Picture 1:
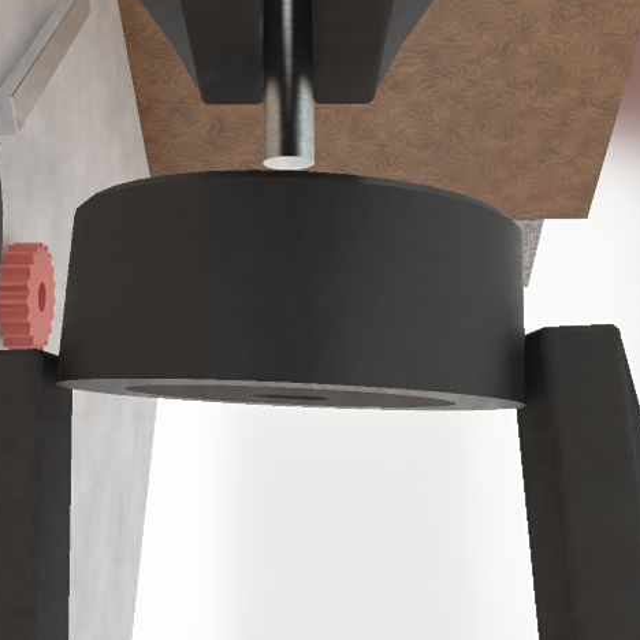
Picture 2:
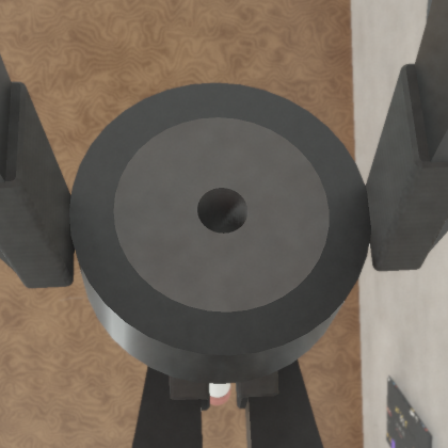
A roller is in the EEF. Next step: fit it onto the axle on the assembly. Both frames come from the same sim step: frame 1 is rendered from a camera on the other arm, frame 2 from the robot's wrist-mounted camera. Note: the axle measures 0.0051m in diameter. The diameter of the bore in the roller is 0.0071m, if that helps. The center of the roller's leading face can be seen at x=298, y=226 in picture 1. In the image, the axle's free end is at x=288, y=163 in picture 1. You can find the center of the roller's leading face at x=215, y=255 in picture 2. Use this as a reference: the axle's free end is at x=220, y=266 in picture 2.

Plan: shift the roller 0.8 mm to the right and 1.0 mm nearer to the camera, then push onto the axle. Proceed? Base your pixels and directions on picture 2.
No. That move goes the wrong way. Swing the roller's tail end 3° to the left, pivoting on its leading end. Shift the roller 0.8 mm to the right and 1.0 mm further from the camera. Then guide it straight on.
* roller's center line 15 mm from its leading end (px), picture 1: x=291, y=385
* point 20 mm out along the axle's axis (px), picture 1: x=290, y=368
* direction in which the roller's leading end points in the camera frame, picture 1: [0.04, -0.96, 0.28]
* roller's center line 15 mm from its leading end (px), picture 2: x=222, y=213
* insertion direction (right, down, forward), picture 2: [-0.03, 0.34, 0.94]
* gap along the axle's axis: 6.6 mm
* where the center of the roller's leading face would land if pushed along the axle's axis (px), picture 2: x=215, y=272
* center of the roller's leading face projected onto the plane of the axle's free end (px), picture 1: x=297, y=160

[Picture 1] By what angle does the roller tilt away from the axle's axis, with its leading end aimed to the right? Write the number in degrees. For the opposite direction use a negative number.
3

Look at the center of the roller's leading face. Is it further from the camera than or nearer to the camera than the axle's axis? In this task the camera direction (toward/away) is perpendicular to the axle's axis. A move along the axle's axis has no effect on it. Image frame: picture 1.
nearer

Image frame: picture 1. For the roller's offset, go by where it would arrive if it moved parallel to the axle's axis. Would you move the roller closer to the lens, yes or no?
No
